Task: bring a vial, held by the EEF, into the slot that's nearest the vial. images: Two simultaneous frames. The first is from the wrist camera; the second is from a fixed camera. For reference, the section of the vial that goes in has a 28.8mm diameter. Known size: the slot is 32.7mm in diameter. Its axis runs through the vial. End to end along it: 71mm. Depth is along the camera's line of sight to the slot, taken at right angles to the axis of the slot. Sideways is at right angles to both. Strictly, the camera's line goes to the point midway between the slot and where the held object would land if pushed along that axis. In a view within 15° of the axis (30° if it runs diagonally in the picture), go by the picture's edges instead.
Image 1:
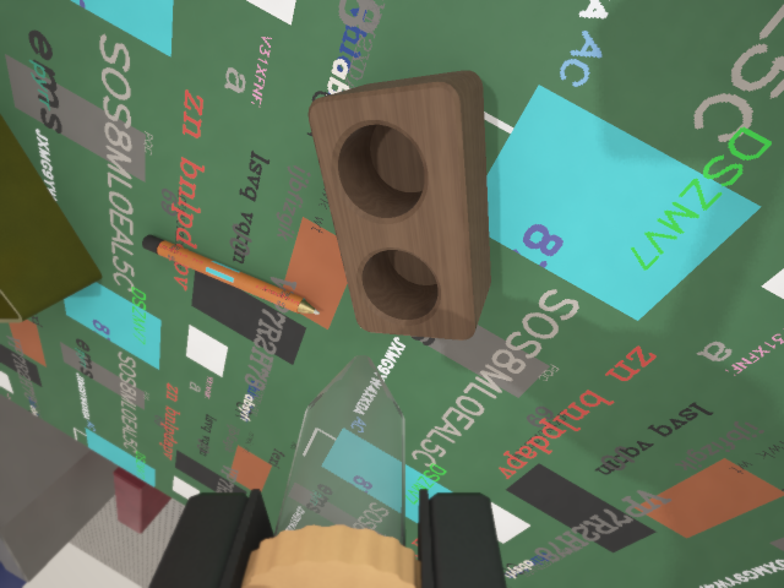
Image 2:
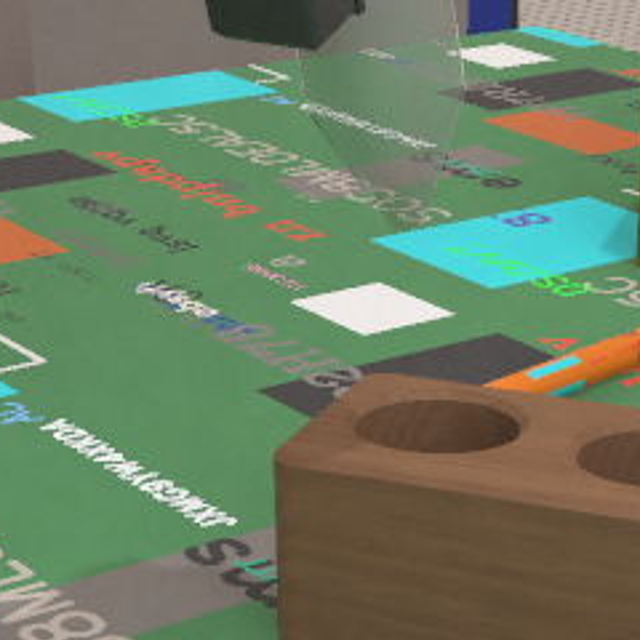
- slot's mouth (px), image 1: (397, 288)
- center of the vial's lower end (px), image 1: (362, 363)
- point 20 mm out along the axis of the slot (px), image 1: (379, 315)
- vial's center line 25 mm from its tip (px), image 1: (355, 421)
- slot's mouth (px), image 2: (438, 419)
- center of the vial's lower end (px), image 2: (407, 219)
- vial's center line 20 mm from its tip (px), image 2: (391, 124)
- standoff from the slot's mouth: 39 mm
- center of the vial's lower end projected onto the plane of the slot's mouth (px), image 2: (406, 415)
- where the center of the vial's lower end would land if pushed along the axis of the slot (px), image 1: (400, 302)
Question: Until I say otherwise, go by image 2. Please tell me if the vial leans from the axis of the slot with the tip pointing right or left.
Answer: right
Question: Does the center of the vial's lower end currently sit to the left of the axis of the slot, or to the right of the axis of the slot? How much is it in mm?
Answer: left, 6 mm
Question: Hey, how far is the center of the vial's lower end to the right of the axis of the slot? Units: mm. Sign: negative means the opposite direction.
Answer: -6
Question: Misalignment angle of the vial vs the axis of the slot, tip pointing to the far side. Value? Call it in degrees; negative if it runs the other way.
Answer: 17
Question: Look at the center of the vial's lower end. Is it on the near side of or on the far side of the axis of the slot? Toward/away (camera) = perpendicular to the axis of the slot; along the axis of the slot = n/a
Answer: far side
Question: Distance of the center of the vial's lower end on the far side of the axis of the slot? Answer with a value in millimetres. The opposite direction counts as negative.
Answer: 2
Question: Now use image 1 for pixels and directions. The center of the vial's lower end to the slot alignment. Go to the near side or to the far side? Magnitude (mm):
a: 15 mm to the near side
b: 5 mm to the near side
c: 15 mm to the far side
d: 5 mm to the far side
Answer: b
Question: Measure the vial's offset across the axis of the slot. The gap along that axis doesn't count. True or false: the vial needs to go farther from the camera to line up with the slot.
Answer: False
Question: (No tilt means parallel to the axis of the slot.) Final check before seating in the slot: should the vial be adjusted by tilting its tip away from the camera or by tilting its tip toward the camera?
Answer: It should be adjusted by tilting its tip 10° toward the camera.
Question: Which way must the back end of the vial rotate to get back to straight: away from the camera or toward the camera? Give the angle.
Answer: Away from the camera, 10°
